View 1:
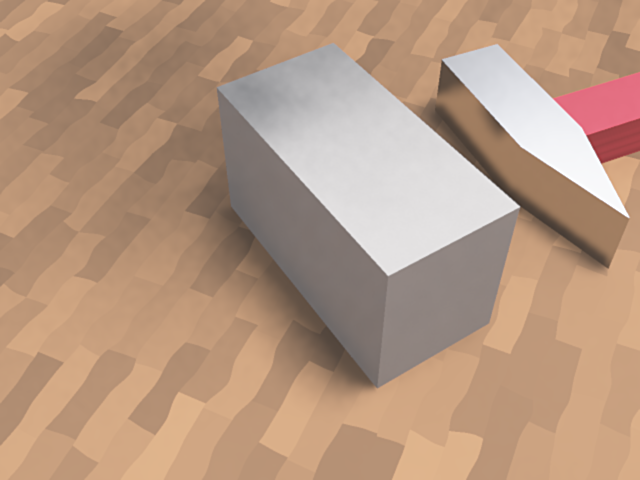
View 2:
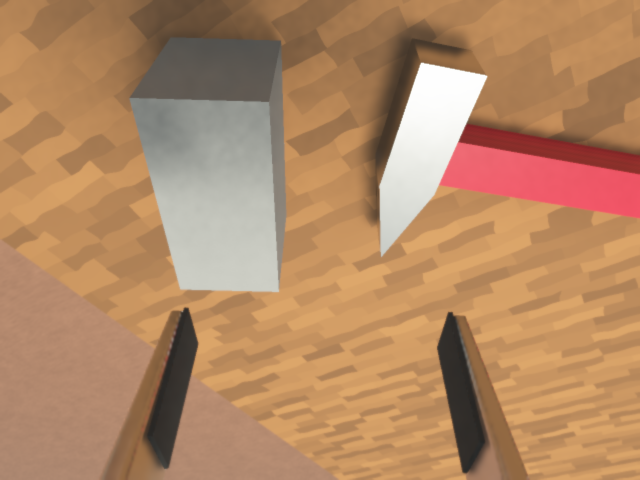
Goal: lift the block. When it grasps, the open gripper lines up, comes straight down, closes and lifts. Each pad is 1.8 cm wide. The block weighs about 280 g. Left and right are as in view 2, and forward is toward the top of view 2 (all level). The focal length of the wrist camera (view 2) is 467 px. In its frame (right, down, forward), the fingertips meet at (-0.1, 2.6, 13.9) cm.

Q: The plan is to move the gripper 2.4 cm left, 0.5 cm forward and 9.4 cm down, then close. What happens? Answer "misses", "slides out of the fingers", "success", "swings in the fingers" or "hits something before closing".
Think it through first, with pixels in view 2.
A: Open fingertips: (181, 143) and (349, 146)
Their height above the table: 3.7 cm
Way in: a finger hits the block at (160, 155).
Answer: hits something before closing

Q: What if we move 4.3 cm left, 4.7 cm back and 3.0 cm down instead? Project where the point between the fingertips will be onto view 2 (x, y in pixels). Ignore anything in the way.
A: (215, 336)

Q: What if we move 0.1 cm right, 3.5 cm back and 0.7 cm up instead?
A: (319, 407)

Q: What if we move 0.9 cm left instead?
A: (288, 327)

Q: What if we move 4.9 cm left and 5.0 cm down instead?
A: (189, 218)
